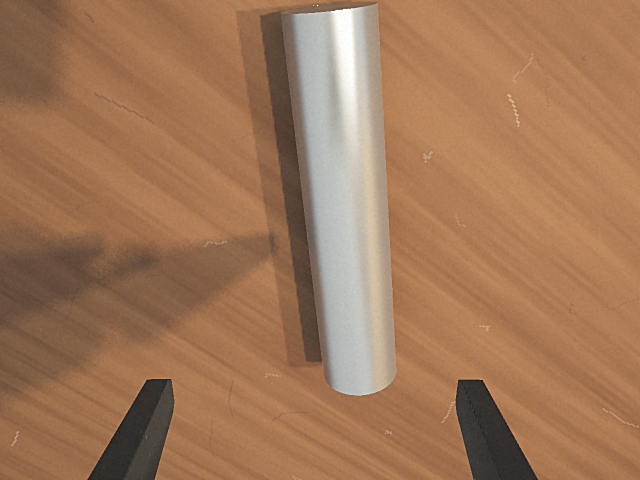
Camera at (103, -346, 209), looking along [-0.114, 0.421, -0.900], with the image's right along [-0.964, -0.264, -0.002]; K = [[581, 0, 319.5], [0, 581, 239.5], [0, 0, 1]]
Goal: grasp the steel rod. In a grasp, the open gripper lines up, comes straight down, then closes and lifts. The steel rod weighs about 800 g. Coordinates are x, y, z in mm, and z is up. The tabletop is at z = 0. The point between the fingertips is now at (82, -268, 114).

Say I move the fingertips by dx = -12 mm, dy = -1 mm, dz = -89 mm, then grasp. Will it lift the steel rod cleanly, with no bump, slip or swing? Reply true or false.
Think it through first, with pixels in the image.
Open fingertips: (267, 224) and (436, 224)
Their height above the table: 25 mm
Way in: clear.
The fingers overlap it by 6 mm from their tips.
They meet a corner or a slope.
That's too steep for friction to hold.
Answer: false
